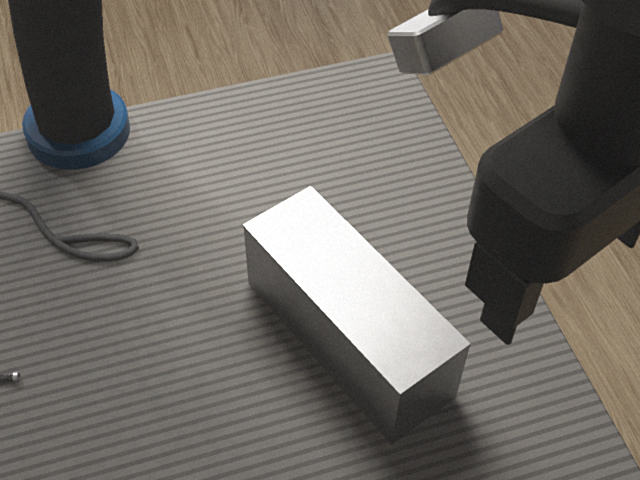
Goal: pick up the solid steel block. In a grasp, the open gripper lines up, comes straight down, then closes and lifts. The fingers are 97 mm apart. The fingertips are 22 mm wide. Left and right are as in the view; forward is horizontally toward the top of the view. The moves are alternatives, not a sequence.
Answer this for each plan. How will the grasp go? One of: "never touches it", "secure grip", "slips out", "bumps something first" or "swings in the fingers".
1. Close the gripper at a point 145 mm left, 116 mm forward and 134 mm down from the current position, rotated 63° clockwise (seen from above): bumps something first
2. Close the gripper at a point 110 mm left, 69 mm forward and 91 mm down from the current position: never touches it
